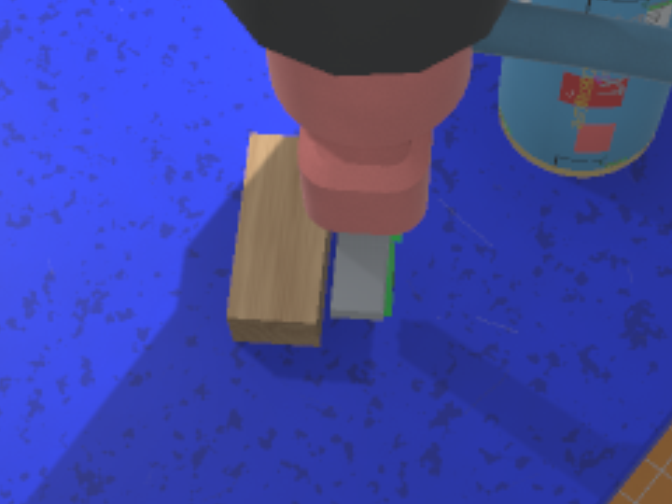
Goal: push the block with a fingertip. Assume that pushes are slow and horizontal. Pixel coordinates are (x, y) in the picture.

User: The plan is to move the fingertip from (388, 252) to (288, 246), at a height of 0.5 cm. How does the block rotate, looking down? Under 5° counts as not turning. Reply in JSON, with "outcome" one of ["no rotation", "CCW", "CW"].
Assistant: {"outcome": "no rotation"}
